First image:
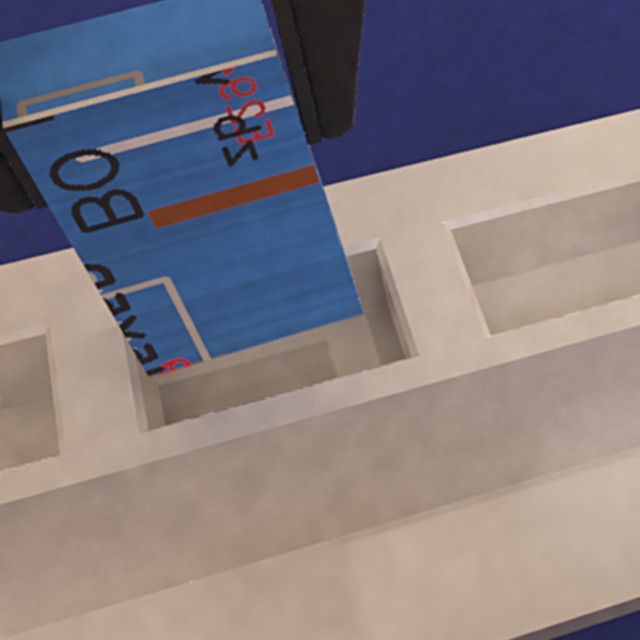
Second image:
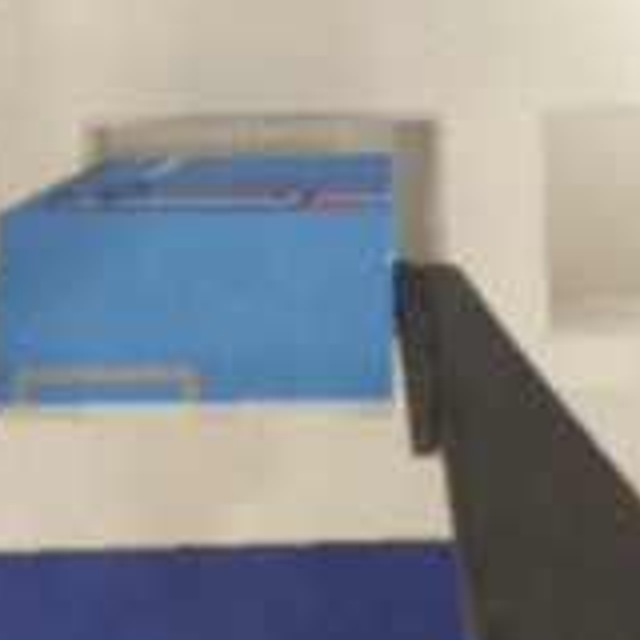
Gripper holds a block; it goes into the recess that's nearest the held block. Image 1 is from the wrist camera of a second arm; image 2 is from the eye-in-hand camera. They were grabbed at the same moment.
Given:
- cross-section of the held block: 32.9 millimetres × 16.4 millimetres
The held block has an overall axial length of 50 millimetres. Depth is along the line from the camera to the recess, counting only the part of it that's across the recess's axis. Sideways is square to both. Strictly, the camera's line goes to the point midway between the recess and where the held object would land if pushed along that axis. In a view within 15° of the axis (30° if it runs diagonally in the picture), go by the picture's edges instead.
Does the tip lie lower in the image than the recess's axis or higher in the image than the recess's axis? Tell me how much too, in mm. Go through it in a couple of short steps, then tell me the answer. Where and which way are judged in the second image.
Tip at [250, 228], recess at [264, 228]
Gap along the axis ≈ 5.5 mm
Pushed straight in, it lands at [252, 221]
Its miss has a component of 7.0 px toward the top of the picture
Scale that way ≈ 8.75 px/mm
Offset = 7.0 / 8.75 = 0.8 mm
Final answer: Higher, 0.8 mm
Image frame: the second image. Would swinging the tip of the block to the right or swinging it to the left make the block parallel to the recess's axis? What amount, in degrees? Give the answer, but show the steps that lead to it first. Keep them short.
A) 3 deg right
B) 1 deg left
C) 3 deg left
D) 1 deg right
Tip at [250, 228]
50 mm back along its center line: [191, 313]
If it were straight, that would be at [222, 320]
The difference has a component of 31.1 px to the left
At about 12.16 px/mm, that's 31.1 / 12.16 = 2.6 mm
Its back end leans asin(2.6 / 50) = 3° that way, so its tip points to the right
Final answer: C
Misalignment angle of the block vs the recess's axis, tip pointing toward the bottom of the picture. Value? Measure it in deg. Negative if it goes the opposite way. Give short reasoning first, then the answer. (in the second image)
Tip at [250, 228]
50 mm back along its center line: [191, 313]
If it were straight, that would be at [222, 320]
The difference has a component of 7.1 px toward the top of the picture
At about 12.49 px/mm, that's 7.1 / 12.49 = 0.6 mm
Its back end leans asin(0.6 / 50) = 1° that way, so its tip points toward the bottom of the picture
Final answer: +1
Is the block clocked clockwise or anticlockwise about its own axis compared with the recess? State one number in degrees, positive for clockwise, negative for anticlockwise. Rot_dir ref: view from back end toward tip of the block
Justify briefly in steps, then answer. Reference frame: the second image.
Across its tip, its midline runs from [105, 230] to [394, 226]
Matched to the recess, that would run from [105, 230] to [394, 226]
So it's rolled about 0°
Final answer: 0
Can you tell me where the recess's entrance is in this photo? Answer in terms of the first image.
[266, 330]
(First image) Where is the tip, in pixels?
[248, 306]
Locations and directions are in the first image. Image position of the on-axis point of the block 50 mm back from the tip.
[134, 50]
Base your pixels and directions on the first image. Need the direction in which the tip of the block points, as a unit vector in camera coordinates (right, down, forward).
[0.05, 0.59, 0.81]
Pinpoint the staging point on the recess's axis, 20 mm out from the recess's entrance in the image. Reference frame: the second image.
[257, 257]
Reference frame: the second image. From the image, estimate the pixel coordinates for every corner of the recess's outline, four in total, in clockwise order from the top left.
[90, 126], [435, 119], [439, 330], [89, 338]
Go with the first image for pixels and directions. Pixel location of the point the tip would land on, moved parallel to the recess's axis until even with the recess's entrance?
[256, 328]
